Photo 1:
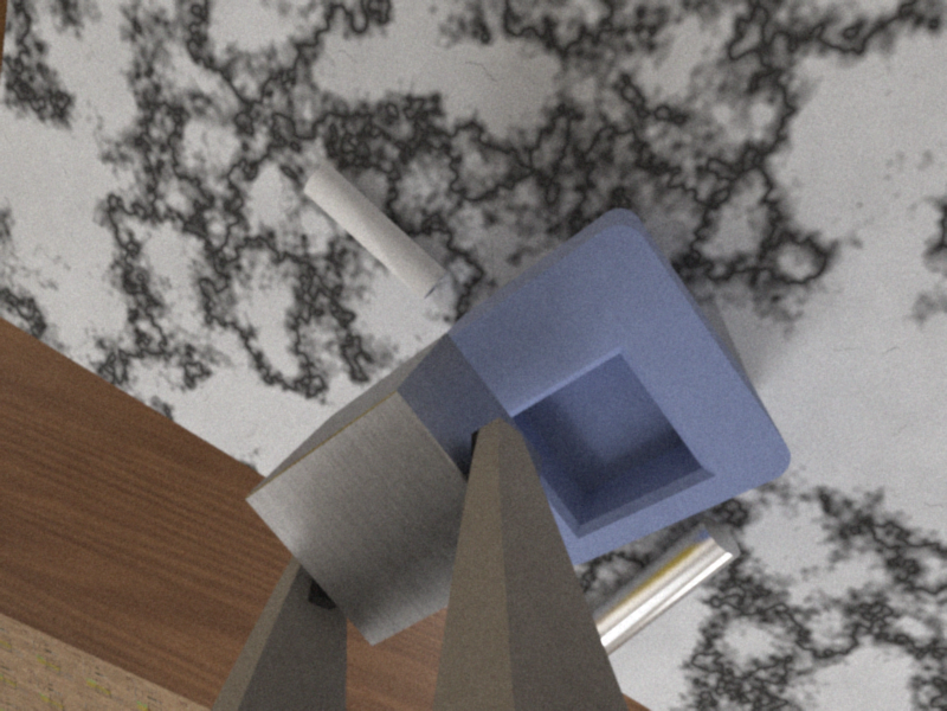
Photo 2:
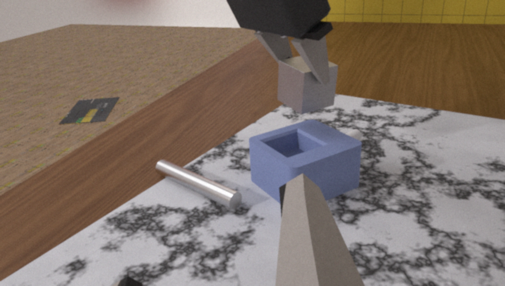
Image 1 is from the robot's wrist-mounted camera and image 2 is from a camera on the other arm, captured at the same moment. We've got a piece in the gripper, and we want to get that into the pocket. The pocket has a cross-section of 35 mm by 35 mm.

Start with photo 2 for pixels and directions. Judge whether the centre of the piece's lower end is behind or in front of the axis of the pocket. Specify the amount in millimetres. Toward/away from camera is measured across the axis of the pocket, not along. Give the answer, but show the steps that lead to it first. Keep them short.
Photo 2: leading end at x=305, y=102, pocket at x=292, y=142
Photo 1: leading end at x=434, y=436, pocket at x=598, y=448
Let g be the gap along the axis, d the offset away from photo 2's camera, and s the offset to the right in photo 2
s ≈ 10.2 mm
In photo 2 it looks 33.5 mm out along the axis: 0.9 g + 0.43 d - 0.01 s = 33.5
In photo 1 it looks -35.2 mm across the axis (right is positive): -1.0 d = -35.2
Solving: g = 20.5 mm, d = 35.2 mm
Answer: 35.2 mm behind
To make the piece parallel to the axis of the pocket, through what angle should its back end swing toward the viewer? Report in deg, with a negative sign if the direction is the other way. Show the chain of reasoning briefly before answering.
If it were straight, the piece would be seen about 70° from end-on
It's seen about 65° from end-on
Its back end leans 70 - 65 = 5° toward the viewer, so its leading end points away from the viewer
Answer: -5
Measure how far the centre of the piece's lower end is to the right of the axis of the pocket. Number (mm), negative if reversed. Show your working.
Leading end at x=305, y=102, pocket at x=292, y=142
Gap along the axis ≈ 20.4 mm
Pushed straight in, it lands at x=305, y=124
Its miss has a component of 12.2 px to the right
Scale that way ≈ 1.21 px/mm
Offset = 12.2 / 1.21 = 10.1 mm
Answer: 10.1
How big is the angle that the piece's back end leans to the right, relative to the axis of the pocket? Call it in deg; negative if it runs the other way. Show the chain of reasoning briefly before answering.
Leading end at x=305, y=102
30 mm back along its center line: x=307, y=68
If it were straight, that would be at x=305, y=68
The difference has a component of 2.2 px to the right
At about 1.23 px/mm, that's 2.2 / 1.23 = 1.8 mm
Its back end leans asin(1.8 / 30) = 3° that way, so its leading end points to the left
Answer: 3
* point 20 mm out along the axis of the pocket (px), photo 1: x=595, y=495
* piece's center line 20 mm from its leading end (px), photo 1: x=409, y=481
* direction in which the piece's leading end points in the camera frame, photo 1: [0.17, -0.28, 0.94]
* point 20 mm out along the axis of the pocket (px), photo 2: x=292, y=118
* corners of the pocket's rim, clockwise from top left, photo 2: x=262, y=140, x=297, y=129, x=324, y=143, x=287, y=156
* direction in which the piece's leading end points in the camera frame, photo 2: [-0.01, 0.87, 0.50]
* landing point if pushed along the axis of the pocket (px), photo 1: x=458, y=398
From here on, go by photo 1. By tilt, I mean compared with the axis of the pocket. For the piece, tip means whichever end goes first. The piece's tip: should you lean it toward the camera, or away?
toward
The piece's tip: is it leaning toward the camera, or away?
away
